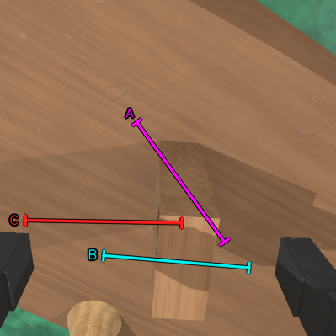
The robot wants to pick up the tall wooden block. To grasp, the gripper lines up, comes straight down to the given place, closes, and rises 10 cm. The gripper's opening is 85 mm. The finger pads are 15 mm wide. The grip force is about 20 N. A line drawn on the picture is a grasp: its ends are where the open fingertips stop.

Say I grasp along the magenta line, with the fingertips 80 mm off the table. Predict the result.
It slips out as the fingers close.
